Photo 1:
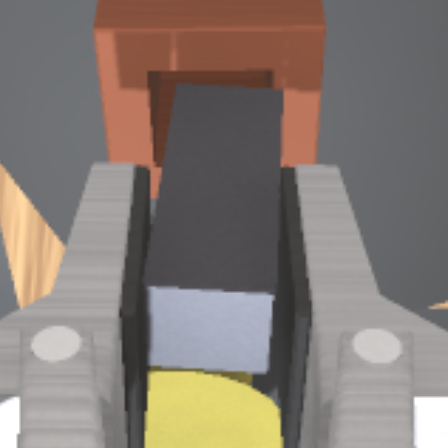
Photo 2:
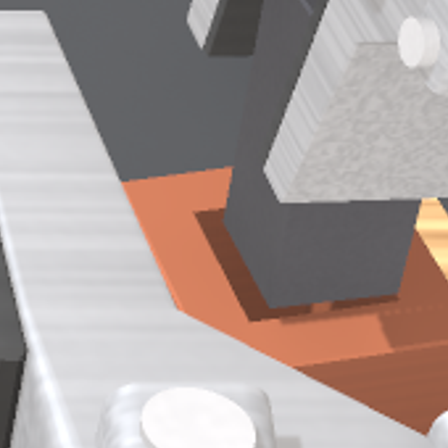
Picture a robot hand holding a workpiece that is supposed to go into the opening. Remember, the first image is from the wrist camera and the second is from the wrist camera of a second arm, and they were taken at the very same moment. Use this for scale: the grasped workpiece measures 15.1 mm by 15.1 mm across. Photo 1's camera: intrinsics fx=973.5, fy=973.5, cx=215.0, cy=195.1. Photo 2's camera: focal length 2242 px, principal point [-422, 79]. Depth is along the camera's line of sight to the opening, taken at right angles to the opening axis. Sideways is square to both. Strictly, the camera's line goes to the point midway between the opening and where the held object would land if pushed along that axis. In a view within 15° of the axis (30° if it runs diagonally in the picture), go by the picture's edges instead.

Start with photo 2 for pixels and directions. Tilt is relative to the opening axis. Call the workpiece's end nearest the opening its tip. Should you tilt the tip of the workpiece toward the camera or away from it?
away

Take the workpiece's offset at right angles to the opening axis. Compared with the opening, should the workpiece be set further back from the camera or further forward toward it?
Further back

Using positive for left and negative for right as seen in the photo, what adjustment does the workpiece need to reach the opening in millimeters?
+1.6 mm

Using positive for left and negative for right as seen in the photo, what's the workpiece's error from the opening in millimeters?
-1.6 mm
